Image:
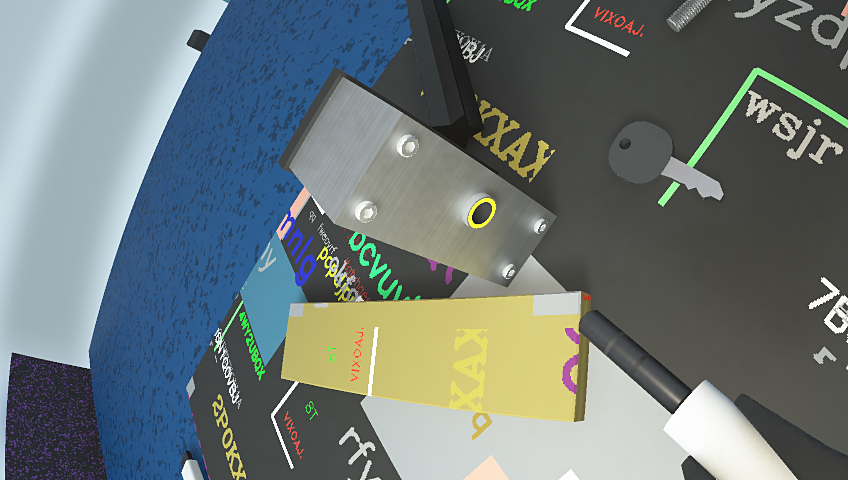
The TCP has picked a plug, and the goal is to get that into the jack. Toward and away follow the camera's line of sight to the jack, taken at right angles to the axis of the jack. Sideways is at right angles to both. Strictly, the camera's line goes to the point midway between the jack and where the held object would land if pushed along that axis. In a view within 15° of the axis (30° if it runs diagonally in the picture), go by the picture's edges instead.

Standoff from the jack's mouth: 39.6 mm
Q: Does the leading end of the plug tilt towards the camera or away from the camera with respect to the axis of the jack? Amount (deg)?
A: 0°
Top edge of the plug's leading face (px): (591, 311)
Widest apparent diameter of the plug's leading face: 20 px
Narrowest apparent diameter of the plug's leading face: 7 px
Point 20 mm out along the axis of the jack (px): (532, 253)
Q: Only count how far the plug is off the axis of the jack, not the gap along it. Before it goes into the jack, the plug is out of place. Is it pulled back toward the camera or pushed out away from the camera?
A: Pushed out
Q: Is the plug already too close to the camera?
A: No
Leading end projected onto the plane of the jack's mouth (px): (480, 230)
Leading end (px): (585, 318)
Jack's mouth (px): (482, 213)
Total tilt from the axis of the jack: 0°
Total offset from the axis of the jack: 5.6 mm
